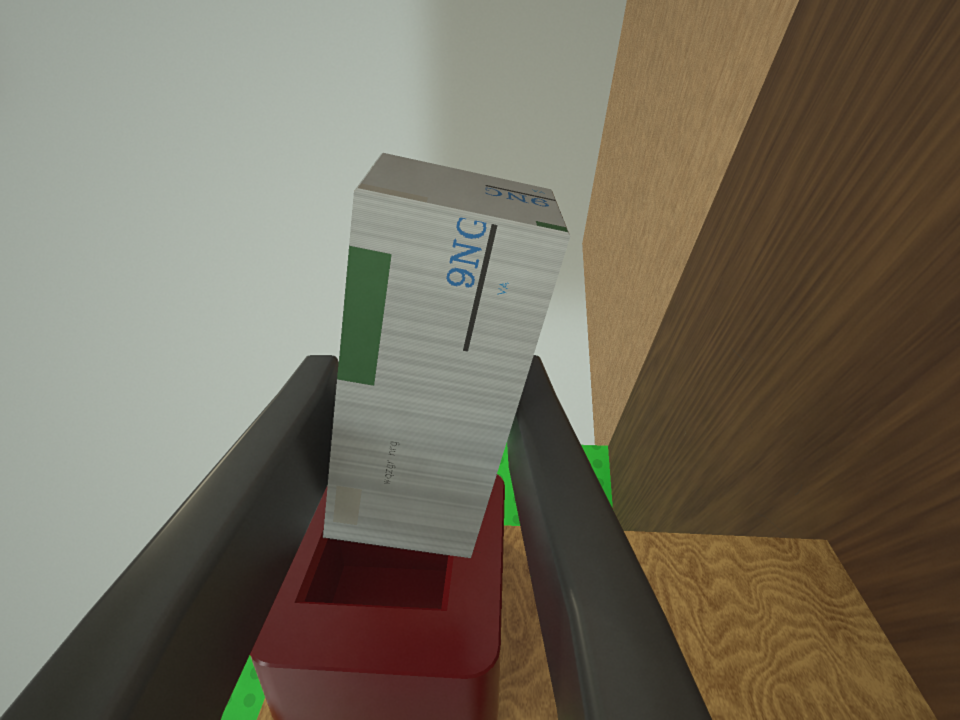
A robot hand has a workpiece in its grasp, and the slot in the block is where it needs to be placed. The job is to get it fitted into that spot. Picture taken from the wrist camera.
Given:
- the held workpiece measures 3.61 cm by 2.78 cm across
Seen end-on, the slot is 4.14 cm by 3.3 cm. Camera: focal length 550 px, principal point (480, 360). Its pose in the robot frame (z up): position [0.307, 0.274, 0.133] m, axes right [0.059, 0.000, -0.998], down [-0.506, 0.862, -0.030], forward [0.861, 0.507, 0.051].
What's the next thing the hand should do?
Tilt the workpiece's back end 11° to the left and 4° away from the viewer, pivoting on its tip. Twist it 3° clockwise, as seen from its back end. Move the workpiece 8 mm to the left and 17 mm away from the viewer. Then push it straight in.
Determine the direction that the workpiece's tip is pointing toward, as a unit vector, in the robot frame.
[0.02, 0.98, 0.21]
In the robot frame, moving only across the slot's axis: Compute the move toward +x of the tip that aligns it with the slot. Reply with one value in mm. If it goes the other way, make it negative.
+14
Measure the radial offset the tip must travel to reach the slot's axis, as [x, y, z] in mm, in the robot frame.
[14.0, 0.0, 12.0]
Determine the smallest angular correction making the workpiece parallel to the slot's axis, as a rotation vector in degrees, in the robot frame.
[-12, 0, 1]
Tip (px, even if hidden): (404, 505)
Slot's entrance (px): (383, 555)
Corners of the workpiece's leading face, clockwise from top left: (348, 460), (470, 479), (468, 557), (325, 537)
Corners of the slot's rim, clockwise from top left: (334, 514), (452, 519), (441, 604), (303, 597)
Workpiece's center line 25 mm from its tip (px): (418, 434)
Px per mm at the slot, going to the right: 3.2
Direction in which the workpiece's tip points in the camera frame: [-0.21, 0.83, 0.52]
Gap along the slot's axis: 37 mm
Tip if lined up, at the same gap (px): (371, 468)
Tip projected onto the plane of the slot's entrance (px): (413, 595)
